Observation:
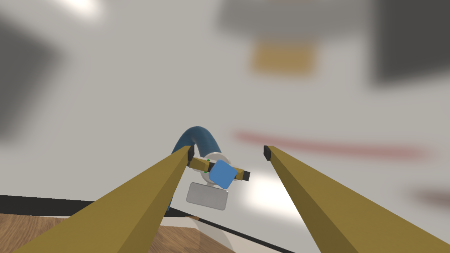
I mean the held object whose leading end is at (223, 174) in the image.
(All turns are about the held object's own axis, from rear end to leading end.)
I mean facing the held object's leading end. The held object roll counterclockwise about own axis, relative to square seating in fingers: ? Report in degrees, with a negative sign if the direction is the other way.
-21
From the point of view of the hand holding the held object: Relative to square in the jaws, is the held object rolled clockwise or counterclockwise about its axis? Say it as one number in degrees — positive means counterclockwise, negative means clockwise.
21
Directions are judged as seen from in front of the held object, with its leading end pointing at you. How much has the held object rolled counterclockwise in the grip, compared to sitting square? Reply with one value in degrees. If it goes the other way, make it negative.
-21
